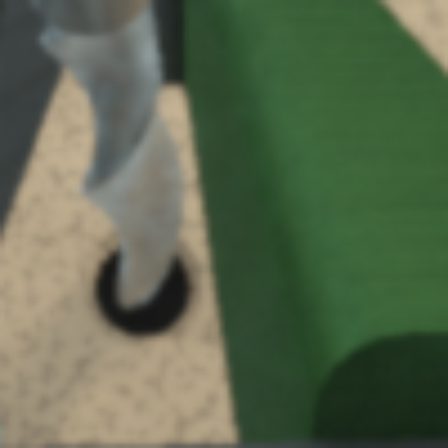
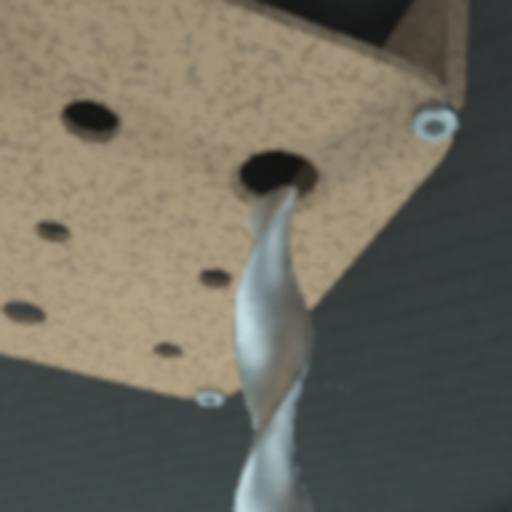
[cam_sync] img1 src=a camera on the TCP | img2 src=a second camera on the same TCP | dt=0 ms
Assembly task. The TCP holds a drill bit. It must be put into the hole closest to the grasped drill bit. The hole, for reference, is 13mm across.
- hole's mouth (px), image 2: (278, 183)
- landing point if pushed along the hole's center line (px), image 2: (273, 188)
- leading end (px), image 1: (146, 263)

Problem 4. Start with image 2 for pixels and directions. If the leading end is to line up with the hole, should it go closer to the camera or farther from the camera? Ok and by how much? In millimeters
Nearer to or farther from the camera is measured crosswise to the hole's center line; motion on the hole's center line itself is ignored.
closer, 1 mm

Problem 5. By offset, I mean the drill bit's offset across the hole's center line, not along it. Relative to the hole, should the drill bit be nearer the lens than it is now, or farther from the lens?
Nearer
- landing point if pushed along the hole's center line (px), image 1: (146, 273)

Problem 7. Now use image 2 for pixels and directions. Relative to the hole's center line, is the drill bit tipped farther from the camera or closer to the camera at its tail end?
farther

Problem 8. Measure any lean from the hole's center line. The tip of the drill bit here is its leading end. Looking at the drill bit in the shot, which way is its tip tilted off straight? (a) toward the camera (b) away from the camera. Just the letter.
a
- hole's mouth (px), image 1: (142, 284)

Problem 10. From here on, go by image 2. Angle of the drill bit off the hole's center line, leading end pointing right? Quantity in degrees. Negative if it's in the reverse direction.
-5

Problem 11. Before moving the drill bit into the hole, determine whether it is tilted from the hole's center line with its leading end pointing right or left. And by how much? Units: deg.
left, 5°
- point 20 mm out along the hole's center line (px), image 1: (143, 224)
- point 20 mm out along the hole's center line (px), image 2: (268, 295)
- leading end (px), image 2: (272, 206)
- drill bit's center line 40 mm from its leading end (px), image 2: (274, 447)
